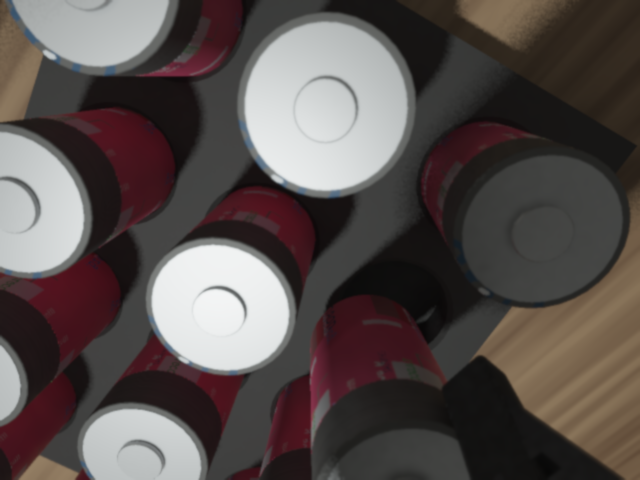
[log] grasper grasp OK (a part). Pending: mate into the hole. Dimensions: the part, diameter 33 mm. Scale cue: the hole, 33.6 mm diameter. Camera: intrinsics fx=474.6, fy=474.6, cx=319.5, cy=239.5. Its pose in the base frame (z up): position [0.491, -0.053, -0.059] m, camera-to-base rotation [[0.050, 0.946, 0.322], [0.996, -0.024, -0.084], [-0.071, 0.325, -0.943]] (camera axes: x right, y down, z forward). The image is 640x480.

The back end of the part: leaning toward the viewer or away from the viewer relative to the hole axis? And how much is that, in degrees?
Toward, 5°
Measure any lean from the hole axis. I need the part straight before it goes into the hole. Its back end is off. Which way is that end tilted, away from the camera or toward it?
Toward the camera.
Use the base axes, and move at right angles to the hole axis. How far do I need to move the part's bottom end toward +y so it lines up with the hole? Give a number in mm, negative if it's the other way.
9
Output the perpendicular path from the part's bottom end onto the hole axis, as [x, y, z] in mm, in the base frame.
[-5.9, 9.3, 0.0]
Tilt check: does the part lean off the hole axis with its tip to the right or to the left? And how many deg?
Left, 6°
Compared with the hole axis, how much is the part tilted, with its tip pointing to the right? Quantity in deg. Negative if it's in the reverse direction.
-6
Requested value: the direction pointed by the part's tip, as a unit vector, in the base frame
[0.09, -0.10, -0.99]
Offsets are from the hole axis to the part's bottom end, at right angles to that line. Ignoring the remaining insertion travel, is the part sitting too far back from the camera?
Yes.
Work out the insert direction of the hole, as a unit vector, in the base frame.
[0.00, 0.00, -1.00]
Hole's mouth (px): (394, 312)
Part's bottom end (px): (365, 346)
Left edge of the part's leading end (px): (310, 353)
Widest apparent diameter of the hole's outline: 108 px
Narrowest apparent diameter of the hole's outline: 95 px
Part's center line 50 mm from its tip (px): (395, 460)
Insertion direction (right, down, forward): [0.07, -0.32, 0.94]
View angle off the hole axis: 28°
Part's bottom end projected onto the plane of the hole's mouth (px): (364, 329)
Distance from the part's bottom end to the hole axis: 11 mm
